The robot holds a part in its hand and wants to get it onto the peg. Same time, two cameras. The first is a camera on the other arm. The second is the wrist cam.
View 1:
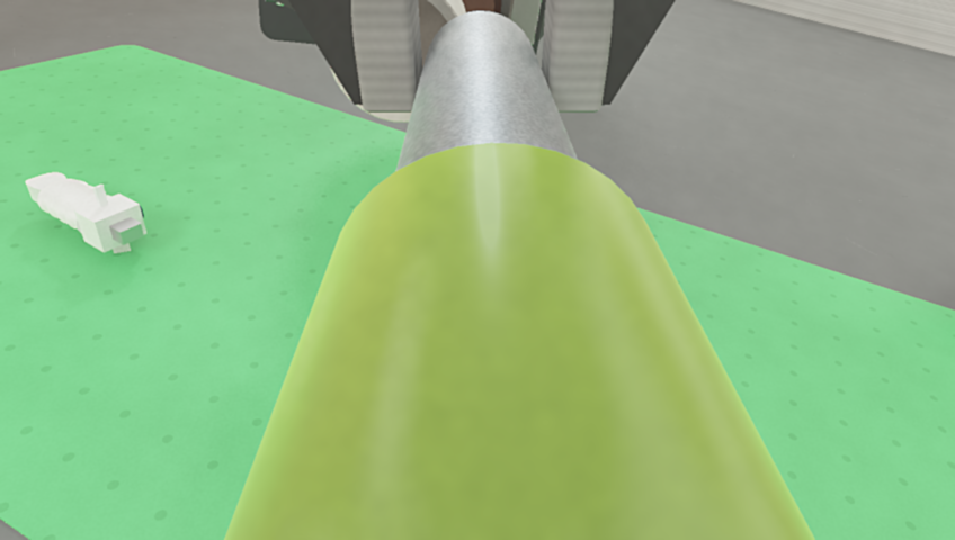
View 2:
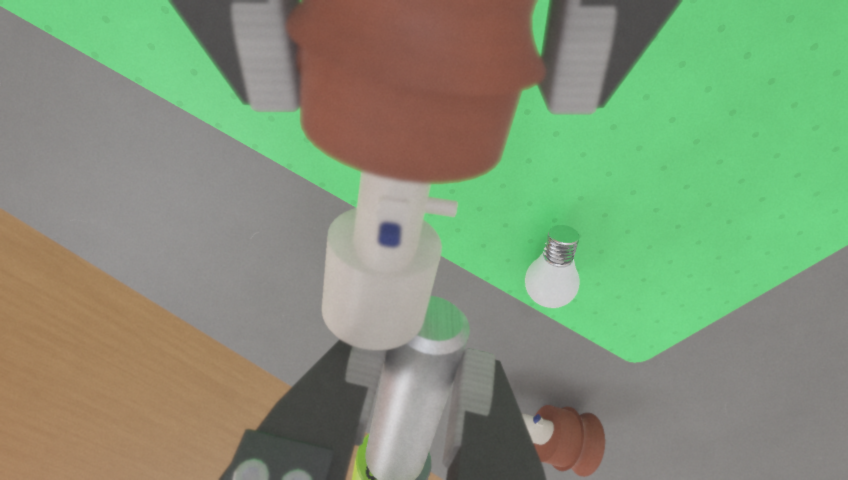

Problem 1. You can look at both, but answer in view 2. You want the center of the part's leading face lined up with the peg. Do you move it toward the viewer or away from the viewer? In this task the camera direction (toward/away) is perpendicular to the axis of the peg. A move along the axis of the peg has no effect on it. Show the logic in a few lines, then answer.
View 2: leading end at (373, 310), peg at (433, 317)
View 1: leading end at (397, 54), peg at (480, 68)
Let g be the gap along the axis, d the offset away from view 2's camera, and s the offset to the right in view 2
s ≈ -13.5 mm
In view 2 it looks -2.1 mm out along the axis: 0.7 g + 0.71 d + 0.06 s = -2.1
In view 1 it looks 3.0 mm out along the axis: 0.24 g - 0.97 d - 0.07 s = 3.0
Solving: g = 0.2 mm, d = -2.1 mm
Answer: Away
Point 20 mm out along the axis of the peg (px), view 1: (478, 41)
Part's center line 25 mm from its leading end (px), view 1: (410, 24)
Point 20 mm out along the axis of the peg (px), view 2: (451, 250)
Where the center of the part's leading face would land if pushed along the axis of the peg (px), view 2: (373, 310)
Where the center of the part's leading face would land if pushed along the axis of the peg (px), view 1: (397, 54)
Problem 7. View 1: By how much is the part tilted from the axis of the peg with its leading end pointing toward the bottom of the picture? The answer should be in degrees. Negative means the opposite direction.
0
